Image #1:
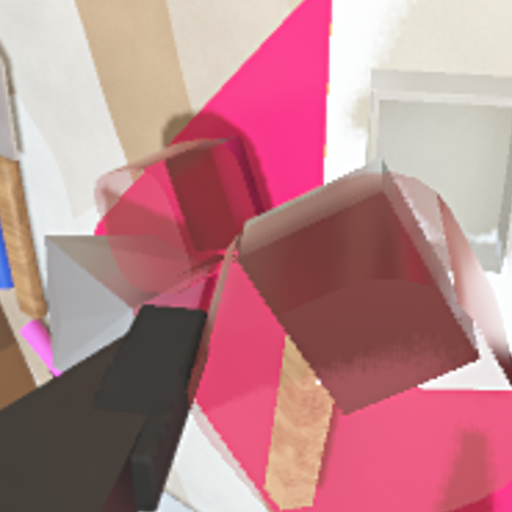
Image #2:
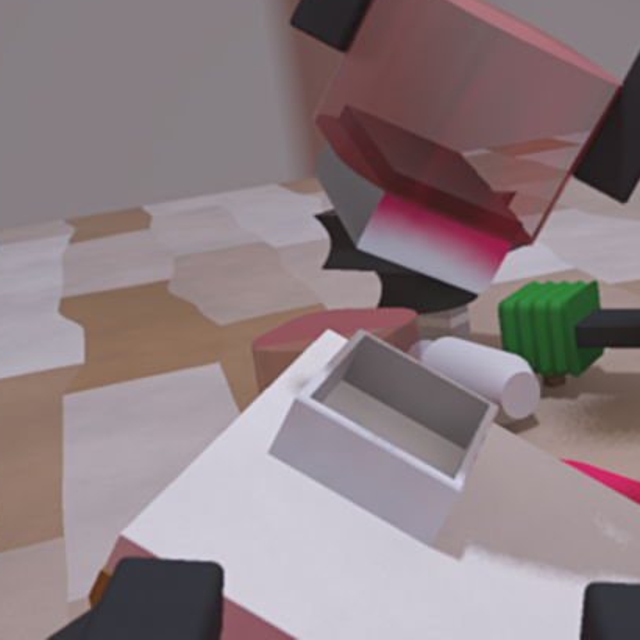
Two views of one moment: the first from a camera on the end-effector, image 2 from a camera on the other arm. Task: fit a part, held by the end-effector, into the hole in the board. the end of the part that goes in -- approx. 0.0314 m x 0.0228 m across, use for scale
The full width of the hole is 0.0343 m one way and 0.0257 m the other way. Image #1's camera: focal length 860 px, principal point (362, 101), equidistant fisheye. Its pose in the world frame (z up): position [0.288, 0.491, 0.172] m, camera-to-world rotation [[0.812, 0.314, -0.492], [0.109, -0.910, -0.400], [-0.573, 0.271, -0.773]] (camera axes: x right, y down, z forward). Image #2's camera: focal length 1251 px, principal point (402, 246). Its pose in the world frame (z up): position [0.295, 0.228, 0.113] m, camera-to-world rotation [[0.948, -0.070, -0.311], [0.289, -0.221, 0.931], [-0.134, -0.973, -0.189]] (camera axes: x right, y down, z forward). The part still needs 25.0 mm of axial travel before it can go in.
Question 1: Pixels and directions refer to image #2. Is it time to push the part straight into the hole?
No. Tilt the part's back end 2.3° toward the viewer, pivoting on its leading end. Twist it 31.0° clockwise, as seen from its back end. Shift the part 15 mm to the right. Then slide it straight in.
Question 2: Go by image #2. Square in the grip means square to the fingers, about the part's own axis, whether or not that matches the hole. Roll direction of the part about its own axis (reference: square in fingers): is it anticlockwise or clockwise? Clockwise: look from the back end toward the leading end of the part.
anticlockwise
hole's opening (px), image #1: (444, 191)
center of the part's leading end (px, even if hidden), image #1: (362, 266)
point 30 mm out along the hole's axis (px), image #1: (459, 283)
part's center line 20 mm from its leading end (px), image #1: (362, 340)
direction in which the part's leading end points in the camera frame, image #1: [0.00, -0.33, 0.94]
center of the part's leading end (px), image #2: (393, 232)
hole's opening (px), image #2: (406, 401)
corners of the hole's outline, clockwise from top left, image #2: (365, 334), (490, 404), (454, 480), (308, 397)
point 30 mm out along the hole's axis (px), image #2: (488, 248)
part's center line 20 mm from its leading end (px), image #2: (451, 123)
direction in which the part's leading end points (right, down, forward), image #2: [-0.45, 0.85, 0.26]
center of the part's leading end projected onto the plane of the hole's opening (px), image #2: (328, 359)
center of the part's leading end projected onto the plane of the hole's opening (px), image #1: (363, 192)
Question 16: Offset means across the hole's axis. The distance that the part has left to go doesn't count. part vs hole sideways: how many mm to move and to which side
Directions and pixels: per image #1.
15 mm, right
